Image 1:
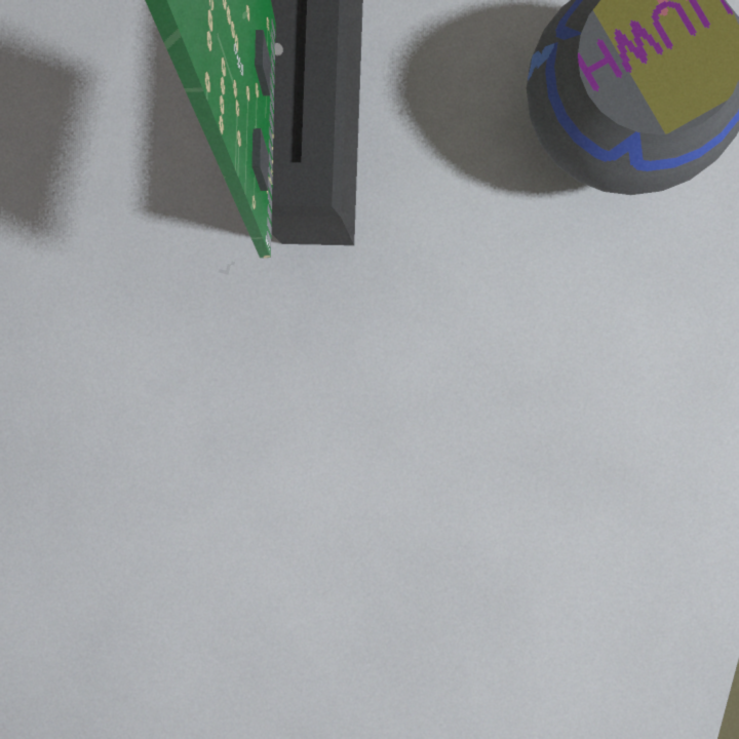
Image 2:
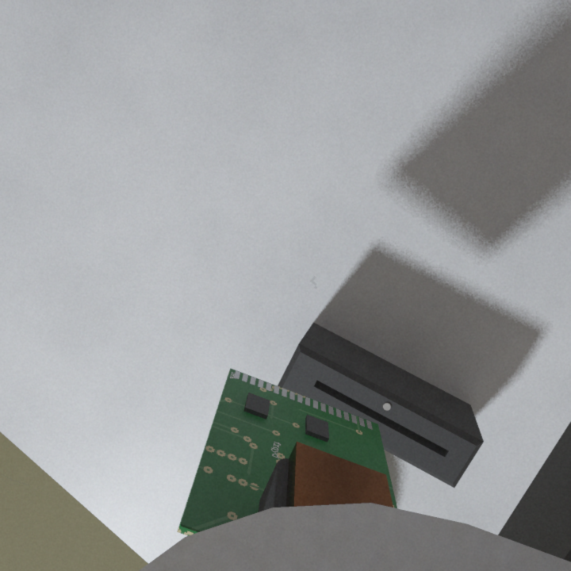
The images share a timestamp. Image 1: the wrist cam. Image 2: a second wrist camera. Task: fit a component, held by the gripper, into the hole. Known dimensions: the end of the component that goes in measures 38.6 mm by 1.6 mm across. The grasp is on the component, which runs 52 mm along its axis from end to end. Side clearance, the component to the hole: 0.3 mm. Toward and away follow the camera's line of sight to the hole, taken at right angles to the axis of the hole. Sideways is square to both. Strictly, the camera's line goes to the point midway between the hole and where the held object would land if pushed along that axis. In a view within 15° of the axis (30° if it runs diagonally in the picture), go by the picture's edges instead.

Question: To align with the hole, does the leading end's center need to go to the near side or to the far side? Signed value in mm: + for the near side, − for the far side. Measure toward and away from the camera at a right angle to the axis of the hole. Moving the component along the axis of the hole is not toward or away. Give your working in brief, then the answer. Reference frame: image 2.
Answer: Image 2: leading end at [303, 398], hole at [380, 418]
Image 1: leading end at [268, 136], hole at [299, 50]
Let g be the gap along the axis, d the offset away from image 2's camera, and s the offset to the right in image 2
s ≈ -19.8 mm
In image 2 it looks -2.4 mm out along the axis: 0.39 g + 0.91 d + 0.16 s = -2.4
In image 1 it looks -9.4 mm out along the axis: 0.46 g - 0.13 d + 0.88 s = -9.4
Solving: g = 15.8 mm, d = -5.9 mm
=> -5.9
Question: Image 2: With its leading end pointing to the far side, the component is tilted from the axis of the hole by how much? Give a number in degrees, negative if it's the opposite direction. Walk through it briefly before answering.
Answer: If it were straight, the component would be seen about 23° from end-on
It's seen about 29° from end-on
Its back end leans 29 - 23 = 6° to the far side, so its leading end points to the near side
=> -6
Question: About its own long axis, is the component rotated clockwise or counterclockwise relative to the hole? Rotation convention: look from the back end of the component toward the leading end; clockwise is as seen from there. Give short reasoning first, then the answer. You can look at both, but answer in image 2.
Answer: Across its leading end, its midline runs from [229, 370] to [376, 426]
Matched to the hole, that would run from [231, 367] to [374, 429]
So it's rolled about 3° counterclockwise
=> Counterclockwise
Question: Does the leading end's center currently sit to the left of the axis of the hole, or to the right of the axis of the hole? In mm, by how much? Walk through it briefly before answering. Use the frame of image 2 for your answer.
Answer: Leading end at [303, 398], hole at [380, 418]
Gap along the axis ≈ 15.9 mm
Pushed straight in, it lands at [313, 377]
Its miss has a component of 74.4 px left
Scale that way ≈ 3.76 px/mm
Offset = 74.4 / 3.76 = 19.8 mm
=> Left, 19.8 mm
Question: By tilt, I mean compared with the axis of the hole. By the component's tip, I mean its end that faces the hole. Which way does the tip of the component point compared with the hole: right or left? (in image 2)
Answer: Left
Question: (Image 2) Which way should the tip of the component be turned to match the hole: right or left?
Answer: Right
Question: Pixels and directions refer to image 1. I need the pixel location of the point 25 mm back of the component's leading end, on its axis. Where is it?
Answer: [234, 18]
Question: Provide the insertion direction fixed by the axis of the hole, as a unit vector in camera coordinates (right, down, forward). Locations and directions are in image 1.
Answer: [0.07, 0.01, 1.00]
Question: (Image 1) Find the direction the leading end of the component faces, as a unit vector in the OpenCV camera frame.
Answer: [0.01, 0.21, 0.98]
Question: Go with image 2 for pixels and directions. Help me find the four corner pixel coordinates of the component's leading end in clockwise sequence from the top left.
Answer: [230, 367], [377, 423], [375, 428], [228, 373]
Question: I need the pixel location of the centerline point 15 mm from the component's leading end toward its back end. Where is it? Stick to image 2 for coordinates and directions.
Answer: [303, 433]
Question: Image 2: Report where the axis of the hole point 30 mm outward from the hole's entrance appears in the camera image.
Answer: [375, 474]
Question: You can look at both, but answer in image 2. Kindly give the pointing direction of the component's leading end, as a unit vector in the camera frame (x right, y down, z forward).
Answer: [0.04, -0.29, 0.96]
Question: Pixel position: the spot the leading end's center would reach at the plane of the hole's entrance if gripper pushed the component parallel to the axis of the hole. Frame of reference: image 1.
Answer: [287, 168]
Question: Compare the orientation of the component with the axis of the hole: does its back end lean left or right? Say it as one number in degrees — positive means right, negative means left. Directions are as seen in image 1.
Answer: 8
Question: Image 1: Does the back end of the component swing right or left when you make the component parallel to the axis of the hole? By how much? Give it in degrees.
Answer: Left, 8°
